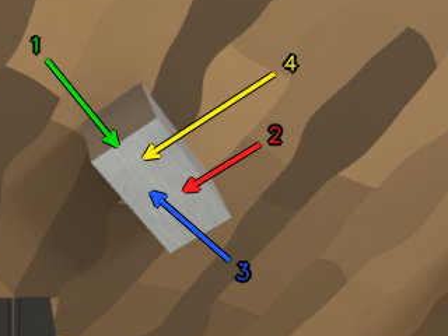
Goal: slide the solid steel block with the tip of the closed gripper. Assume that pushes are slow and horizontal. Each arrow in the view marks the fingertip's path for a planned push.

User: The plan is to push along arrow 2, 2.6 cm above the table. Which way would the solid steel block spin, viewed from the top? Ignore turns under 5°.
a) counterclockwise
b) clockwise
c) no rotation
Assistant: b

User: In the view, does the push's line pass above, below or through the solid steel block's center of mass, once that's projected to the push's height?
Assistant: Below it

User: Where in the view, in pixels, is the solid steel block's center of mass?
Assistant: [155, 169]

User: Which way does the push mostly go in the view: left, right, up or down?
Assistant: left
